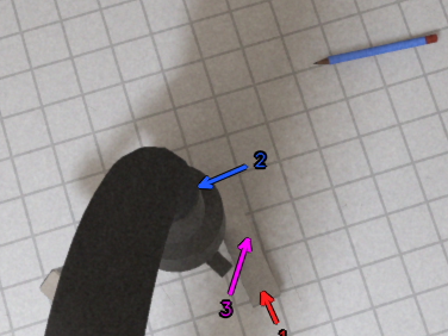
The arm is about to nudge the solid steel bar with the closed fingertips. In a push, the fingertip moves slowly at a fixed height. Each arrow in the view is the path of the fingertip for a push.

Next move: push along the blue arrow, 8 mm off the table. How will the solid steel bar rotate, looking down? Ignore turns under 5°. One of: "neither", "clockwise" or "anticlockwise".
anticlockwise
